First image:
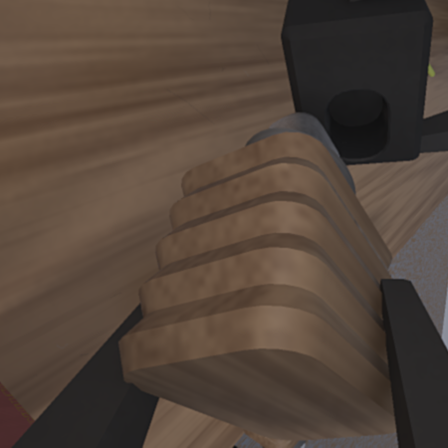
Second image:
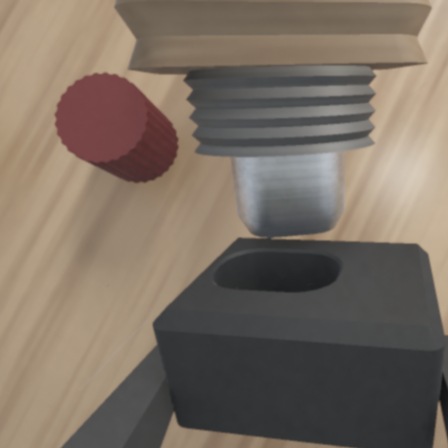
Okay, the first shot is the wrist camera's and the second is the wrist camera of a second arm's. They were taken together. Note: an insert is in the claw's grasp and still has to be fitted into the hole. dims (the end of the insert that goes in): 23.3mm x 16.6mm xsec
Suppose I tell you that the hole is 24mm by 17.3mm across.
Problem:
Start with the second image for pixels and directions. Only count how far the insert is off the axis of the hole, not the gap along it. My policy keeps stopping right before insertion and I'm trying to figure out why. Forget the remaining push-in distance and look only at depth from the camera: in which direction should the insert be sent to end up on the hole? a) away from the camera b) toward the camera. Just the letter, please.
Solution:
b

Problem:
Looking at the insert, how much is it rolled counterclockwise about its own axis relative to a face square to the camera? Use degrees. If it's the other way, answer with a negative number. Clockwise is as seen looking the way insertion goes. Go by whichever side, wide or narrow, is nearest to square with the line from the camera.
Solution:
4

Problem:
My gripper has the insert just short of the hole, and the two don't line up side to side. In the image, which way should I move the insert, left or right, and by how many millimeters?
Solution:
Left, 3.9 mm

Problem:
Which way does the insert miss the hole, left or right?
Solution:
right

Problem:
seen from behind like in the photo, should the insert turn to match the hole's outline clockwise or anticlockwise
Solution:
clockwise

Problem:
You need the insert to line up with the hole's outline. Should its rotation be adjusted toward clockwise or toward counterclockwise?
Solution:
It should be adjusted toward clockwise.

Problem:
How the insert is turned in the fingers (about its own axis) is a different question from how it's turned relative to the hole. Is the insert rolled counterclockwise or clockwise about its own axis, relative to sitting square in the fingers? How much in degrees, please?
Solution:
25 degrees counterclockwise
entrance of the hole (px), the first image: (357, 128)
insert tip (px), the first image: (304, 141)
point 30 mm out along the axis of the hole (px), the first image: (364, 207)
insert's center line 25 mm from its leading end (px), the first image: (299, 206)
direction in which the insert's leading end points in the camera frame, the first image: [0.03, -0.73, 0.68]
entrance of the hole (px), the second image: (277, 267)
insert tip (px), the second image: (292, 225)
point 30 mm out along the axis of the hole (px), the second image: (262, 98)
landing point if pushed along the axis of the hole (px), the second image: (293, 238)
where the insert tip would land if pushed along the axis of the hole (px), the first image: (304, 134)
